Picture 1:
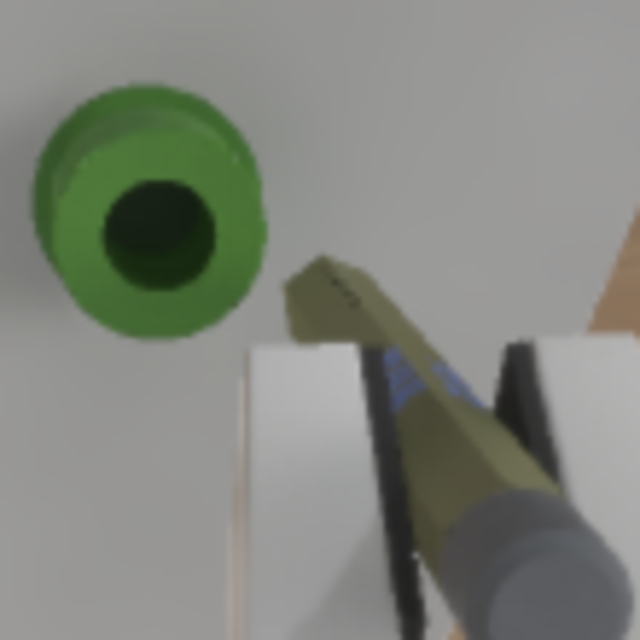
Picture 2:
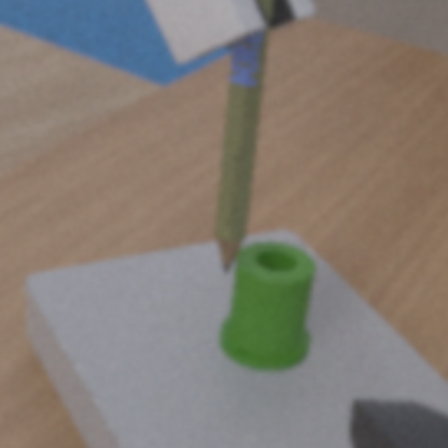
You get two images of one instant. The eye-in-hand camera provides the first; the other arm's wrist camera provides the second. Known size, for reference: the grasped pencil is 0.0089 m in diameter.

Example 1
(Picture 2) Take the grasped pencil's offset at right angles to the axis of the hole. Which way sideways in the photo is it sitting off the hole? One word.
left
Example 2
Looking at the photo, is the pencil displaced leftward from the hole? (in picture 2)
Yes
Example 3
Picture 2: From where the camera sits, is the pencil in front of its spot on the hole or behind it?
in front
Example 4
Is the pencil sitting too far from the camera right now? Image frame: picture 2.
No
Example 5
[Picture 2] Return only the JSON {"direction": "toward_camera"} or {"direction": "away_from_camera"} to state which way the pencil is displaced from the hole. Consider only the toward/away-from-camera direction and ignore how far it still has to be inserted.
{"direction": "toward_camera"}
